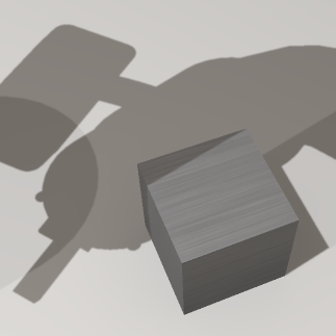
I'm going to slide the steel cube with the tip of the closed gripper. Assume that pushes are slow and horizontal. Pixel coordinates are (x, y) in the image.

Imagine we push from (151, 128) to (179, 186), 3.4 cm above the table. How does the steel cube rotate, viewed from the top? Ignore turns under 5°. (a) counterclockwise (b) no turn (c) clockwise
a

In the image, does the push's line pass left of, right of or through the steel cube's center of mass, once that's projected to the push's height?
Left of it

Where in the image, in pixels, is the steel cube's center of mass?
(214, 222)

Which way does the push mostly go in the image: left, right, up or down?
down
